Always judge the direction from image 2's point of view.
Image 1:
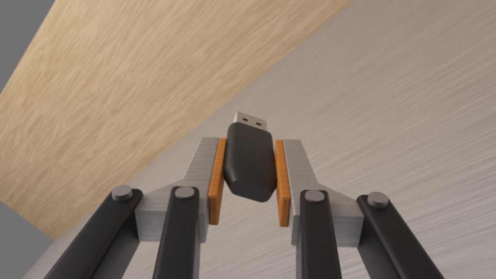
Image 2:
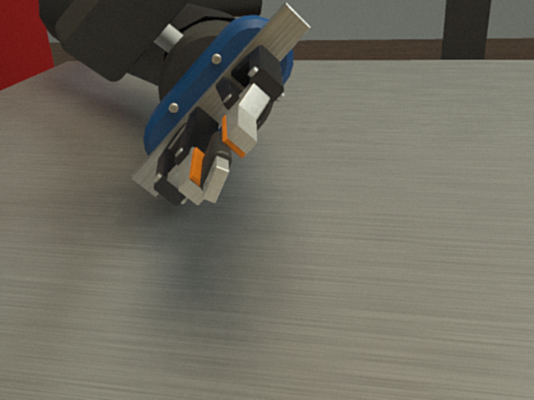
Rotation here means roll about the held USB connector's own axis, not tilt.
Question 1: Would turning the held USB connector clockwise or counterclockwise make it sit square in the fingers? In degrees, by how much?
Clockwise, 19°
